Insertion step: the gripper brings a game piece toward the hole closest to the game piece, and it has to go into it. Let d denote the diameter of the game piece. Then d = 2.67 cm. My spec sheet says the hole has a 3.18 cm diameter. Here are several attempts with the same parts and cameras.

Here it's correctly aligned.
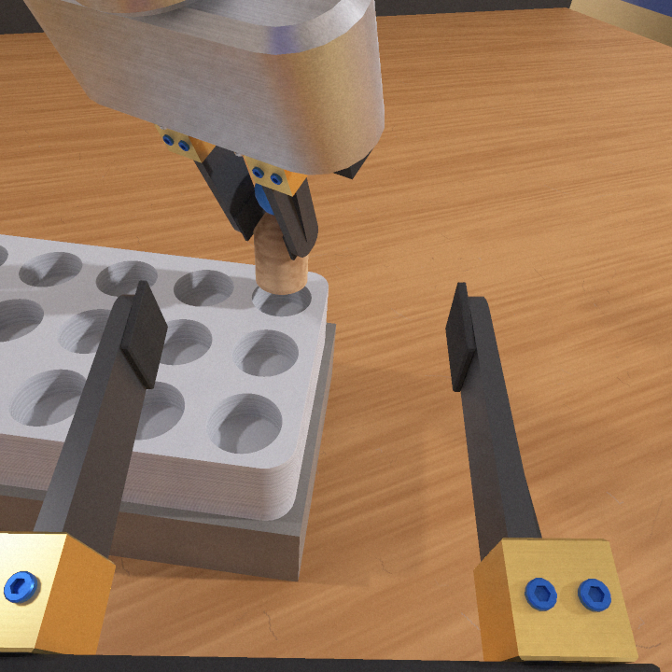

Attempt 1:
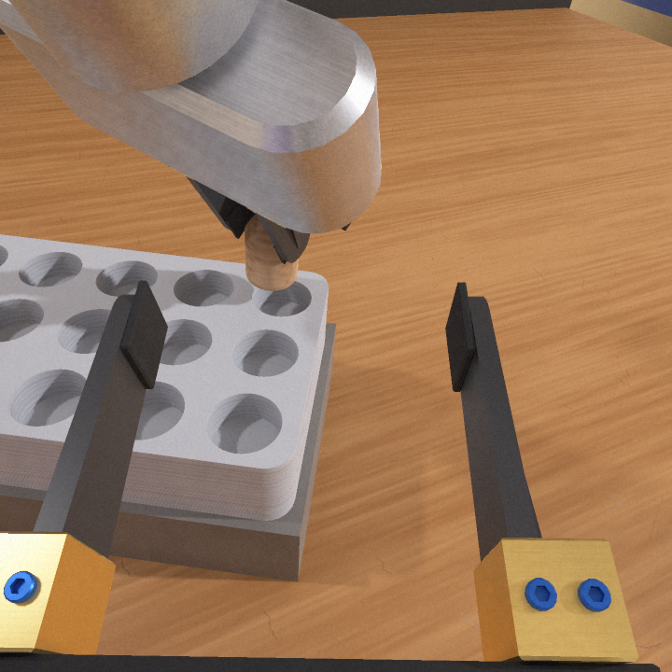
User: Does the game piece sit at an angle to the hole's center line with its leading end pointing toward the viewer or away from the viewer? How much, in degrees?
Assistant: 10° away
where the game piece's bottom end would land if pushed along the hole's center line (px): (272, 292)
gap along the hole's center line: 13.7 mm

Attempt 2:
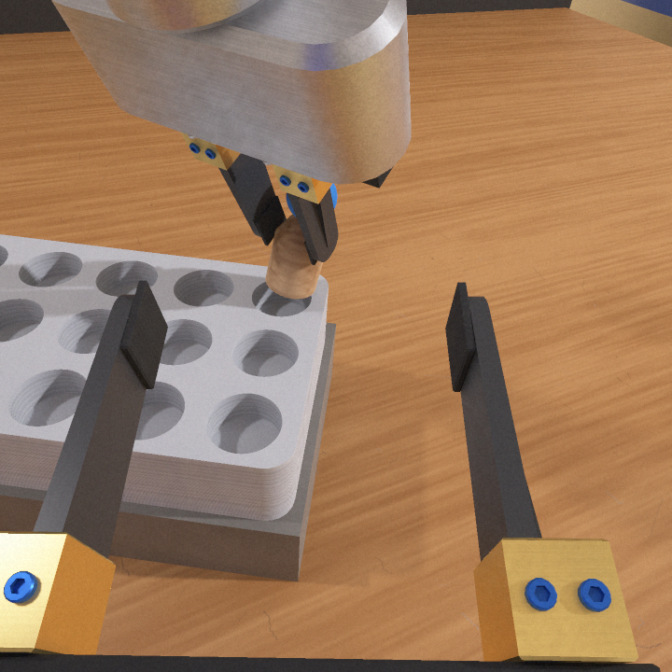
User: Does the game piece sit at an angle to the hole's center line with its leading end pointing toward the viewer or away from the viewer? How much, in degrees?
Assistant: 2° toward
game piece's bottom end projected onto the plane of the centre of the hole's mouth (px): (290, 295)
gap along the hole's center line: 8.3 mm

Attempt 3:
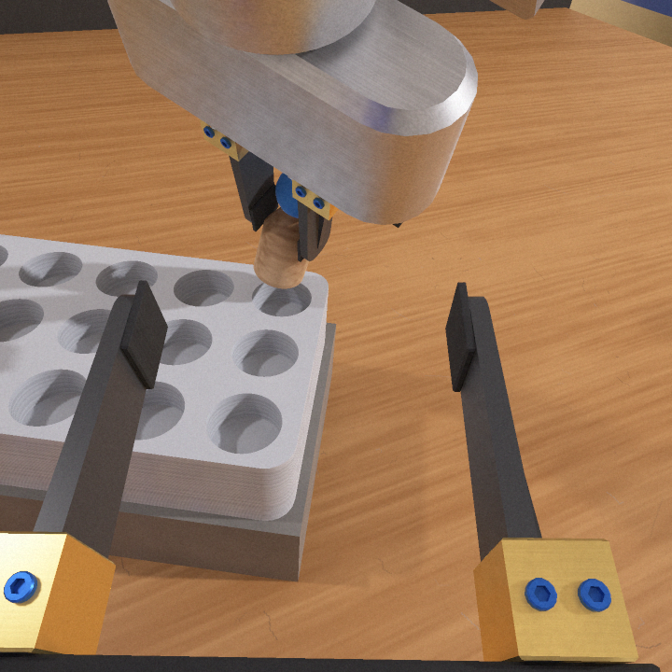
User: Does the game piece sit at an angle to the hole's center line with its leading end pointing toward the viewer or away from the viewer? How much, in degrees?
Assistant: 8° away
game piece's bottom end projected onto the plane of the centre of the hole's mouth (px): (278, 290)
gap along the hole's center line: 13.3 mm

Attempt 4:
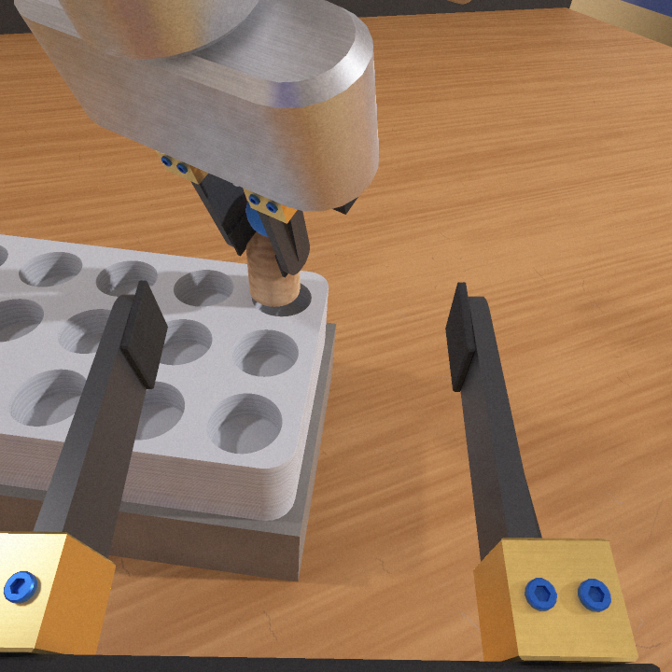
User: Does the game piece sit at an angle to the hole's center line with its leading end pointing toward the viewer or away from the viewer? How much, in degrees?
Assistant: 7° away
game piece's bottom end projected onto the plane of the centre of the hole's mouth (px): (274, 293)
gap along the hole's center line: 2.8 mm
